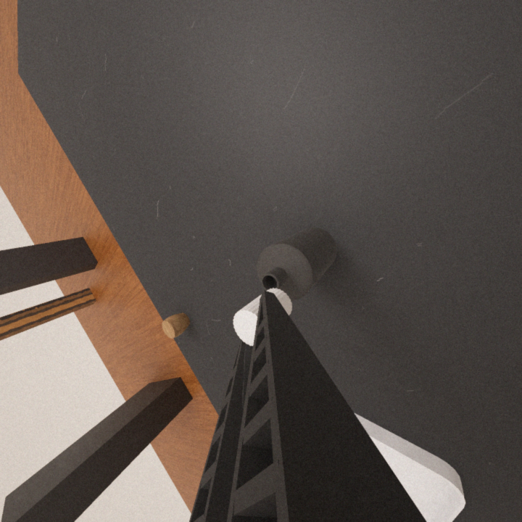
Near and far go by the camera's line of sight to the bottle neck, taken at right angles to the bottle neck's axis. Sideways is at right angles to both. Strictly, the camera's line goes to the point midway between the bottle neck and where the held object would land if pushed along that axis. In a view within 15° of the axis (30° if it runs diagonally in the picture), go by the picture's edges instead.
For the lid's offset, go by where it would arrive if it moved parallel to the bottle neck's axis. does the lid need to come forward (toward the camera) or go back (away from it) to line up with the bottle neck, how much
back, 2.1 mm
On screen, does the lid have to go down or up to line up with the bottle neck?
Up
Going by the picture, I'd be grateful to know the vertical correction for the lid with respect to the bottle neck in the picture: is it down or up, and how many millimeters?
Up, 11.4 mm
